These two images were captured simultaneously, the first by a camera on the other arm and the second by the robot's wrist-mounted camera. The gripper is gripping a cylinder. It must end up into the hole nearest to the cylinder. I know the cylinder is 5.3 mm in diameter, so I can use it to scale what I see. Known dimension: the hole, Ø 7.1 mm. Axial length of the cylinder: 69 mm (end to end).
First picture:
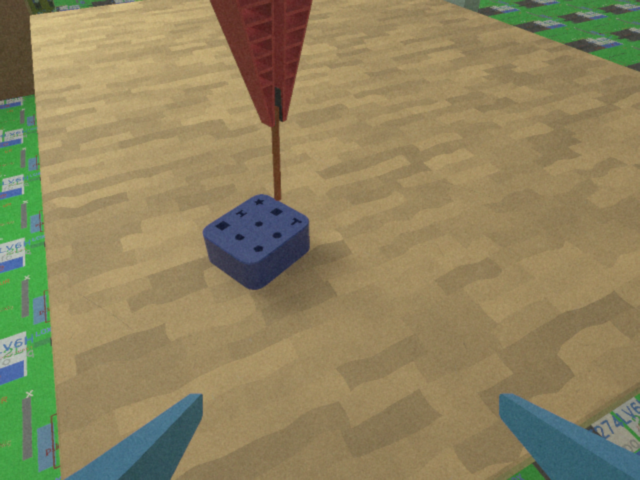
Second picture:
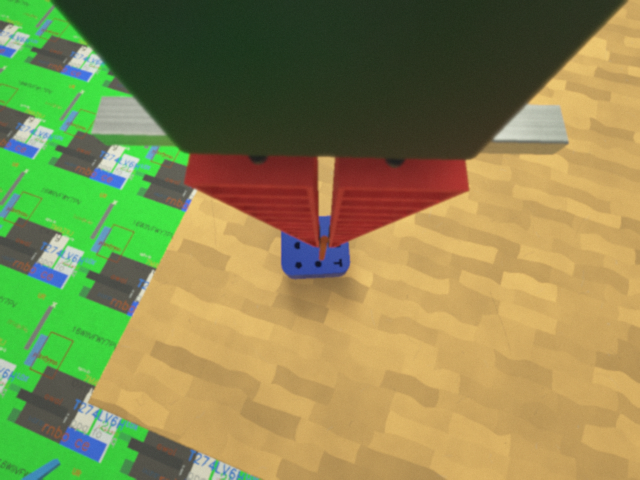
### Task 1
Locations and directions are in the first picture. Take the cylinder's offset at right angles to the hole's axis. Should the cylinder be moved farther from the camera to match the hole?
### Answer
No
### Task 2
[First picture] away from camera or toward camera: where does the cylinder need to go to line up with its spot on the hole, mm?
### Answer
toward camera, 2 mm
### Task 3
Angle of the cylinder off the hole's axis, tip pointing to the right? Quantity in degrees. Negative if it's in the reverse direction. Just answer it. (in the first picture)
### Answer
-2
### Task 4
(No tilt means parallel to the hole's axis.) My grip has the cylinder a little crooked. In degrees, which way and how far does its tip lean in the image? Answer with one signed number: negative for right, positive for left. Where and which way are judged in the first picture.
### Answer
2°
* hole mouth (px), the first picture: (277, 235)
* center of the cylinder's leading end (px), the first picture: (277, 198)
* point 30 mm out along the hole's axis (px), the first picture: (274, 204)
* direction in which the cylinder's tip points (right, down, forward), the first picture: [-0.03, 0.73, 0.69]
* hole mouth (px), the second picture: (318, 264)
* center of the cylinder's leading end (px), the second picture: (321, 257)
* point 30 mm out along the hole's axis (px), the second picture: (317, 258)
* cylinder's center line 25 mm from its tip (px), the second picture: (322, 252)
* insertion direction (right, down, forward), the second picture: [0.01, 0.26, 0.96]
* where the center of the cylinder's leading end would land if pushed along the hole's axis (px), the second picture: (321, 264)
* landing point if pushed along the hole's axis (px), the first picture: (280, 233)
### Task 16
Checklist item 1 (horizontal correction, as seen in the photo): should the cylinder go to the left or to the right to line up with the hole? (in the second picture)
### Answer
Left
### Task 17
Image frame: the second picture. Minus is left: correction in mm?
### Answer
-3 mm
